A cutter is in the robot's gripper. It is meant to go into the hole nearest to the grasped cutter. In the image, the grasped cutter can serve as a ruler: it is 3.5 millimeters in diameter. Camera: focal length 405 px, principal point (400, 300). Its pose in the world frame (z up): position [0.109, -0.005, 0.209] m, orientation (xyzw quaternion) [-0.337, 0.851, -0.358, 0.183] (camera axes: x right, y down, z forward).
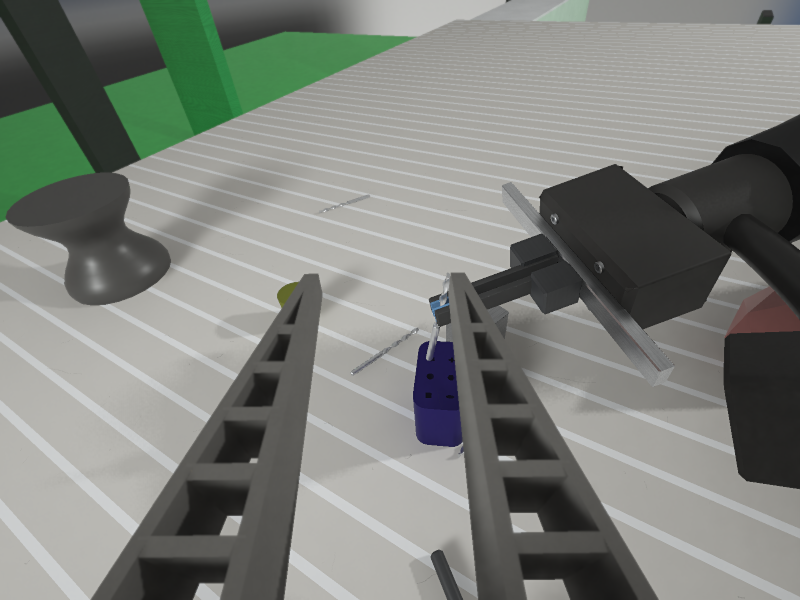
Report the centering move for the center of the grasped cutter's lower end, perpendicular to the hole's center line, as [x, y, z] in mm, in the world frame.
[-2.6, 2.4, 0.0]

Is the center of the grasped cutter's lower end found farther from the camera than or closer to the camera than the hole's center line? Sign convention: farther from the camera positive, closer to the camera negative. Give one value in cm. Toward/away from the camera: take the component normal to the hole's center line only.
0.35

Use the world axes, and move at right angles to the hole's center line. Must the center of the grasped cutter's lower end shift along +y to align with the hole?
yes

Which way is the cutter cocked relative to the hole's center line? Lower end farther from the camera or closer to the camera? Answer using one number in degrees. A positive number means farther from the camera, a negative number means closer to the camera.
2

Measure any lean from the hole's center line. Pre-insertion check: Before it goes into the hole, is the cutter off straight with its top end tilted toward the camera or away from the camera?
Its top end is tilted 2° toward the camera.

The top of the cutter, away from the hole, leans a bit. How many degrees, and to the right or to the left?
9° to the right

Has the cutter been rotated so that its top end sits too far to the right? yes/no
yes

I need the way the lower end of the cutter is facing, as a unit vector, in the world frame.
[0.14, 0.08, -0.99]

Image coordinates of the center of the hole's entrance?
(430, 376)

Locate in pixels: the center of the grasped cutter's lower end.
(429, 358)

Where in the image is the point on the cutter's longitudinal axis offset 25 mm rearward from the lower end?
(436, 326)

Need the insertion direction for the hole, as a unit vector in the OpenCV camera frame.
[0.07, 0.73, 0.68]

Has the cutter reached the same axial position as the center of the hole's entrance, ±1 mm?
no

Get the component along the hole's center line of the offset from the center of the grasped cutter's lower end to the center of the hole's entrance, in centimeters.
1.03

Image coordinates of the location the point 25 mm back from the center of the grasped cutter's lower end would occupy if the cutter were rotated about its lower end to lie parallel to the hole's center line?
(428, 324)
